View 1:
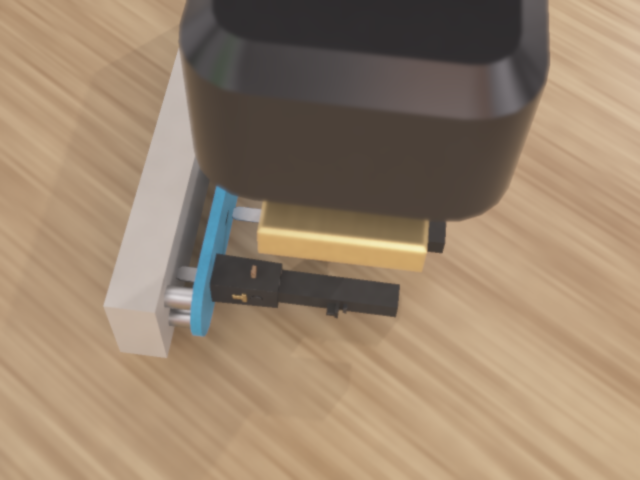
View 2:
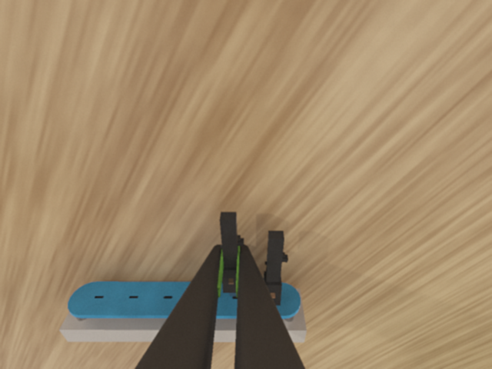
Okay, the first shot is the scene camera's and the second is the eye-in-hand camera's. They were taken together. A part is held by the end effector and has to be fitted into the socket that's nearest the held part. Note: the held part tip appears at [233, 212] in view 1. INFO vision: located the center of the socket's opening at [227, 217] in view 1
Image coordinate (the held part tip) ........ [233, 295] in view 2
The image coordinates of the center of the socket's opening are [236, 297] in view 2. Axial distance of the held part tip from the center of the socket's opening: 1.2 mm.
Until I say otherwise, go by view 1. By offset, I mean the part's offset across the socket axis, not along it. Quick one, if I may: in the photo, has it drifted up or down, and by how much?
Up, 1.3 mm
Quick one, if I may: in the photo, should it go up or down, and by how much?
Down, 1.3 mm
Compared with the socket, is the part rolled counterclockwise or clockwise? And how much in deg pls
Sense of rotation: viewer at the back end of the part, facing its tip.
Hard to tell from this view: probably between 16° clockwise and 14° counterclockwise. A closer look or another angle would help.
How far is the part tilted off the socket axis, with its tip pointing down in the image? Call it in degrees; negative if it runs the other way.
0
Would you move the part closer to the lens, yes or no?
Yes
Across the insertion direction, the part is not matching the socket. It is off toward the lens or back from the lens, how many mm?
Back from the lens, 1.1 mm.
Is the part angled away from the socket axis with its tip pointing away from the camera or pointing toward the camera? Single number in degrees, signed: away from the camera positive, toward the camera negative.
0
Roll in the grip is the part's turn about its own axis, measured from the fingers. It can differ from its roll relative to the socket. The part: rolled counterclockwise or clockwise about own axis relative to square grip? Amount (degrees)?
Unclear from this view: somewhere between 5° clockwise and 24° counterclockwise. A closer look or another angle would help.
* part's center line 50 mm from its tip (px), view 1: [440, 237]
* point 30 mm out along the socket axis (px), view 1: [351, 233]
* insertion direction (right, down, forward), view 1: [-0.99, -0.12, 0.04]
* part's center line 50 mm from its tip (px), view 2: [228, 217]
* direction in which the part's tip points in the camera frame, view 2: [0.00, 0.82, 0.57]
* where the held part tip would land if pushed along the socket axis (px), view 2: [233, 297]
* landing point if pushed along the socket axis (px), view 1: [228, 212]
